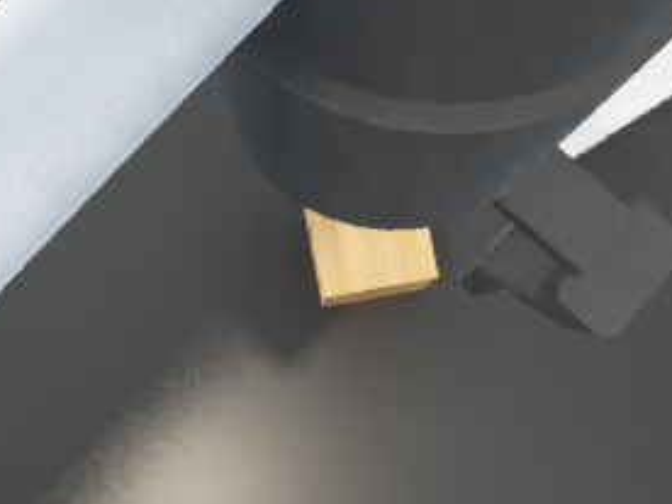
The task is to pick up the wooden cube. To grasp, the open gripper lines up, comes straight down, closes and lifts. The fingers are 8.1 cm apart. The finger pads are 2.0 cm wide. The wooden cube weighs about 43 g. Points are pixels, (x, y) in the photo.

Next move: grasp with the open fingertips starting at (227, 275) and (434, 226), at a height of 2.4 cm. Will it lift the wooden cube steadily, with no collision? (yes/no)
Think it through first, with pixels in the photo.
Way in: clear.
The fingers overlap it by 1.8 cm from their tips.
Width at the pads: 4.0 cm
Once gripped, the pads press on it head-on.
Weight: about 43 g
Center of mass: (366, 240), 0.1 cm horizontally from the middle of where it's gripped
The pads can hold that.
Answer: yes
